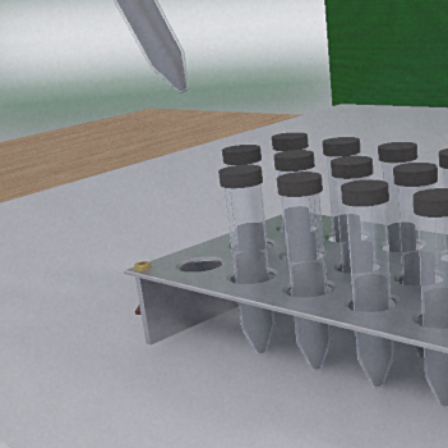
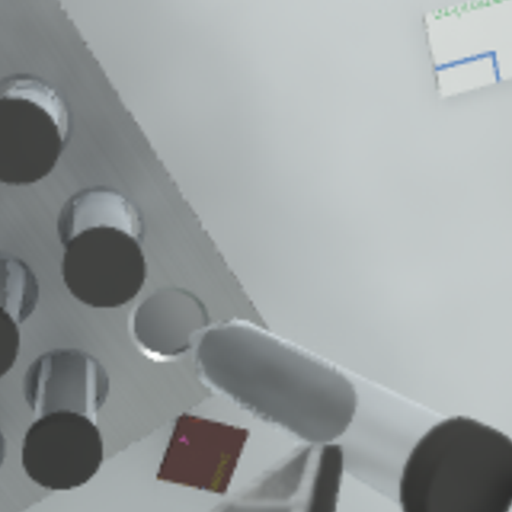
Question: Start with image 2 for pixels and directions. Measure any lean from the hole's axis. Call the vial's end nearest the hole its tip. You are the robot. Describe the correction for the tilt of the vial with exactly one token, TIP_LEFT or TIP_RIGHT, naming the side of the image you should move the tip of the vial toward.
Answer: TIP_RIGHT
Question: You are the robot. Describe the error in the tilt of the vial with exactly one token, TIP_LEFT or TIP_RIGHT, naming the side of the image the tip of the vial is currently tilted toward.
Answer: TIP_LEFT
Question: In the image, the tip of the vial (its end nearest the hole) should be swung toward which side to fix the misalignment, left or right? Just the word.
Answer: right
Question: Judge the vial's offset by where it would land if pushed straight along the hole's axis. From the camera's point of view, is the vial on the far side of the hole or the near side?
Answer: The near side
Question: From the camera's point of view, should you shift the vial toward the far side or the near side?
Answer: The far side
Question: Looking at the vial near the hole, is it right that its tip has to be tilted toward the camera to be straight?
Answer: No
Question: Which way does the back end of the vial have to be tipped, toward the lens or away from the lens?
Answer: Toward the lens
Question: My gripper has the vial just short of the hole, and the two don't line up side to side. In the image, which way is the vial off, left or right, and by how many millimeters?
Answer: Right, 5.0 mm
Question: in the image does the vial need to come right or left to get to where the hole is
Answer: left
